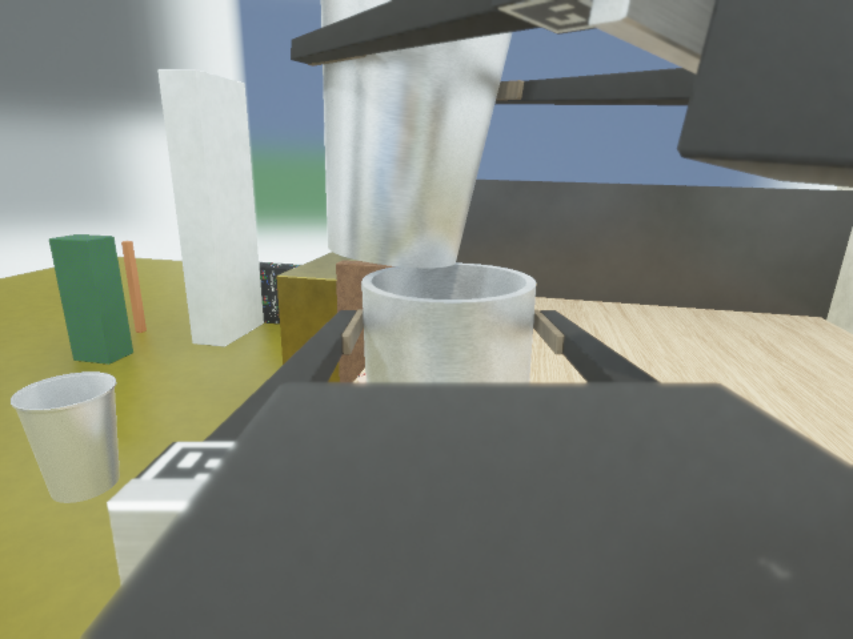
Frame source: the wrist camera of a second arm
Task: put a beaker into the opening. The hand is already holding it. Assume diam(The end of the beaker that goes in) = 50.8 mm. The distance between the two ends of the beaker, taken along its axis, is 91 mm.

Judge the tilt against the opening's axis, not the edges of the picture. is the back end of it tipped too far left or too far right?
right
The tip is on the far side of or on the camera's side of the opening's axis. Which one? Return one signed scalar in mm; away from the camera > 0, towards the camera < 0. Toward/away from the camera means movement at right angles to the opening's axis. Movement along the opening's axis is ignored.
20
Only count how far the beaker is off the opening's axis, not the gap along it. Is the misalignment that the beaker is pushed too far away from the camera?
Yes
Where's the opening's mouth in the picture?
(448, 279)
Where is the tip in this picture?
(392, 253)
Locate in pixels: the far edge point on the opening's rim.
(444, 264)
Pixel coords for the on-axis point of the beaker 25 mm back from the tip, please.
(399, 189)
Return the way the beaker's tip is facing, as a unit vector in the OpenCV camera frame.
[-0.13, 0.95, 0.29]
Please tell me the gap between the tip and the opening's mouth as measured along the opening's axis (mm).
6
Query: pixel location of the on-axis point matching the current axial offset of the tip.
(448, 263)
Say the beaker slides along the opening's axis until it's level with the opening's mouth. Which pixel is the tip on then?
(392, 268)
